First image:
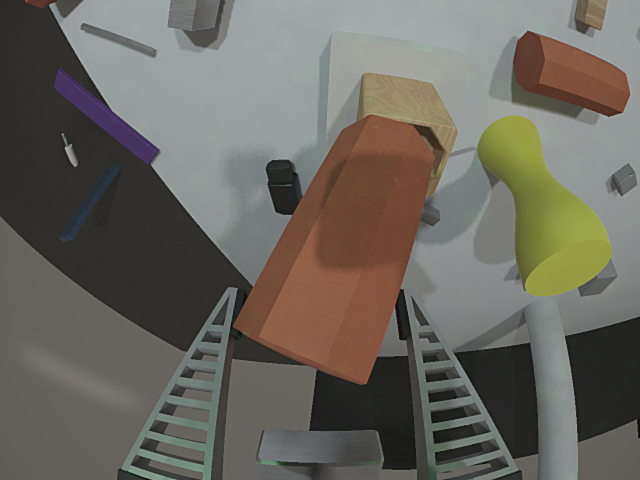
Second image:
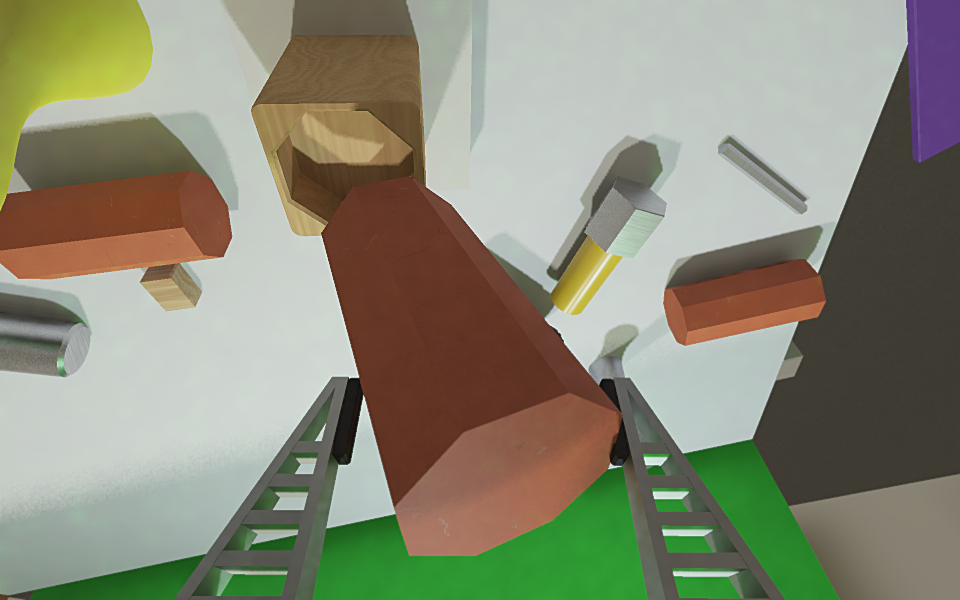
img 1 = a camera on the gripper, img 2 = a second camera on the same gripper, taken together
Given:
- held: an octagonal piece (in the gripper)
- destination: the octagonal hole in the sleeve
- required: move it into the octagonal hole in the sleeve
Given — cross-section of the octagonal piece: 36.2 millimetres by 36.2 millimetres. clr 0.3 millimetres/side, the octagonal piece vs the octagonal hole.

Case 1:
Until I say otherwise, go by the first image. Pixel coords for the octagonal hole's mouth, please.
x=403, y=159
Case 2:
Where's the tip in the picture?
x=385, y=156
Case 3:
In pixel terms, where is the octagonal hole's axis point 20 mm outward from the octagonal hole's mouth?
x=408, y=188
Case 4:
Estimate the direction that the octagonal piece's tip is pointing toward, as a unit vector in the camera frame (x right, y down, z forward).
[0.39, -0.81, 0.44]
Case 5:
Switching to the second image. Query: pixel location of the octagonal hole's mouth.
x=349, y=176
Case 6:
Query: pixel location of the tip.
x=393, y=241
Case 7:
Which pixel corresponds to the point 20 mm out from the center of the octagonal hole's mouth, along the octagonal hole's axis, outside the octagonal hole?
x=342, y=218
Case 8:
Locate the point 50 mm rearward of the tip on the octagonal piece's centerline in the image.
x=452, y=359
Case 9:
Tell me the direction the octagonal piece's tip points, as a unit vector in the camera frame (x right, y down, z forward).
[-0.38, -0.57, 0.73]
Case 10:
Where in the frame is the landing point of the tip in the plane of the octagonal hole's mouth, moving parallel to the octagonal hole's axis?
x=394, y=208
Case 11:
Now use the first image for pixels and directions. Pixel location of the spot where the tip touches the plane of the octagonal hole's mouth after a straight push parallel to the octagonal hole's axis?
x=383, y=134
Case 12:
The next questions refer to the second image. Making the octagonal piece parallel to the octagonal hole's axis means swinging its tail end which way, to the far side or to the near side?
Far side
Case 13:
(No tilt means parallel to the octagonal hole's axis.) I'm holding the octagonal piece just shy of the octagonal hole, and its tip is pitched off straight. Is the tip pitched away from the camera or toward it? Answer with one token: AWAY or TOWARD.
AWAY
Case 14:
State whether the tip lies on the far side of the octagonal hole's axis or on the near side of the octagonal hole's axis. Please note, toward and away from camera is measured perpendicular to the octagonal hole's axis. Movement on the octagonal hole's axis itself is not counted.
Far side
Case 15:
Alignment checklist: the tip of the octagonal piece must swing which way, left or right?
right
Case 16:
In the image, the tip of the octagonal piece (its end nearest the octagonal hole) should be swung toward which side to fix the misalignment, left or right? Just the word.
right
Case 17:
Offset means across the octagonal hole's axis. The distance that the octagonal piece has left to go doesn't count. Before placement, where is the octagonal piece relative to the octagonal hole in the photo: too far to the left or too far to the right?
It's too far to the right.
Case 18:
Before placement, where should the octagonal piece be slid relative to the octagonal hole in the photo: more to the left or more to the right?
It should be slid more to the left.
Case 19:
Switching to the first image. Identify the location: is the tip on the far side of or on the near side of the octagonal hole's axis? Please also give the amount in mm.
Near side, 15 mm
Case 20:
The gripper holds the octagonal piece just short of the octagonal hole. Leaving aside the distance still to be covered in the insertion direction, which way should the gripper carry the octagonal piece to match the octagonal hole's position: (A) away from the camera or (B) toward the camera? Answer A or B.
A
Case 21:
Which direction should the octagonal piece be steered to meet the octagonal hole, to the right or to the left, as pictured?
It should be steered to the right.
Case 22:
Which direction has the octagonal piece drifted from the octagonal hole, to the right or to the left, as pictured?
It has drifted to the left.
